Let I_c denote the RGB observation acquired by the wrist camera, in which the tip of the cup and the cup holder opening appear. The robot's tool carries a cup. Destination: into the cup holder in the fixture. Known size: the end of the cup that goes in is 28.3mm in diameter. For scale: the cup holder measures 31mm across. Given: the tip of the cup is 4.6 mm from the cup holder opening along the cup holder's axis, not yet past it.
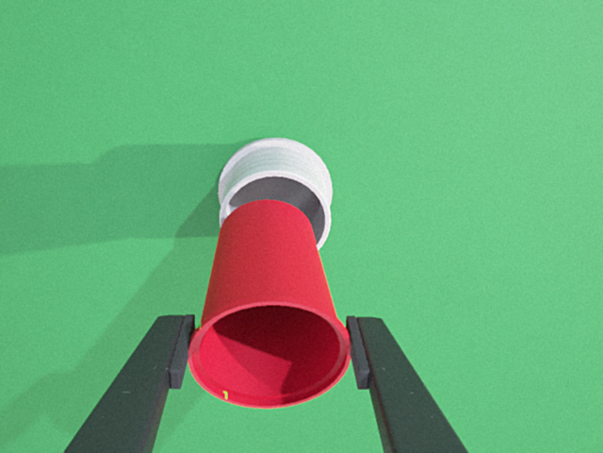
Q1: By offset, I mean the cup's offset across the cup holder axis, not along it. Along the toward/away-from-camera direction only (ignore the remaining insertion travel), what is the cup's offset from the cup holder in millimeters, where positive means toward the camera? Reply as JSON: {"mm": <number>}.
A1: {"mm": -3}
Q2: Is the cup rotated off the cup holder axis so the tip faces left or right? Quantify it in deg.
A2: left, 2°
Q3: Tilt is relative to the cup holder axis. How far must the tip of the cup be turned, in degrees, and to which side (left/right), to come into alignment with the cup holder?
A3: 2 degrees, right
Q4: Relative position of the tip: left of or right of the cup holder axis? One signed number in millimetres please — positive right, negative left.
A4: -3
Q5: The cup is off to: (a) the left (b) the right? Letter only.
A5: a
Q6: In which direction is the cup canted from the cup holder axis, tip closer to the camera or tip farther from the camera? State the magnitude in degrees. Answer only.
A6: closer, 8°
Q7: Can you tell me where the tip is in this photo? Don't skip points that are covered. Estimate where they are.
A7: [266, 238]
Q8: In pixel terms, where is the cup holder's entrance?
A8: [275, 222]
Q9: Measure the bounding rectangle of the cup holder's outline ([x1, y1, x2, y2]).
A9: [224, 176, 325, 264]
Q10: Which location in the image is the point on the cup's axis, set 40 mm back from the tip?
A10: [269, 339]
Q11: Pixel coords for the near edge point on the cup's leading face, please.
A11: [267, 199]
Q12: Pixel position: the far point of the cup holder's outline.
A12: [274, 264]
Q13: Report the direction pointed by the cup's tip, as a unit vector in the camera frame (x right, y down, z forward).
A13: [-0.07, -0.62, 0.78]
